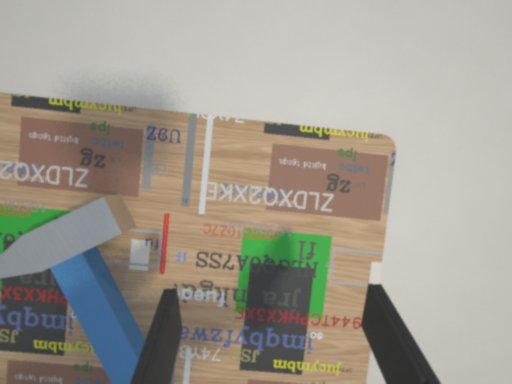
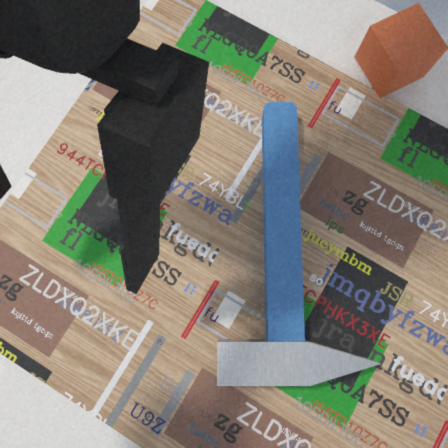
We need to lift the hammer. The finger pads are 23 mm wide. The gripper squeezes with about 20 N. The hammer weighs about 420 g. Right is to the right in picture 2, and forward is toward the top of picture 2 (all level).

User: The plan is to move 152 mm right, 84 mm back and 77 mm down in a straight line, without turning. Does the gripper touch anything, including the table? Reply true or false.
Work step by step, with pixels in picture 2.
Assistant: Path of the gripper's tip: (66, 236) to (346, 388)
Height above the table: 89 mm to 12 mm
After 159 mm, a finger hits the hammer at (248, 342).
Answer: true
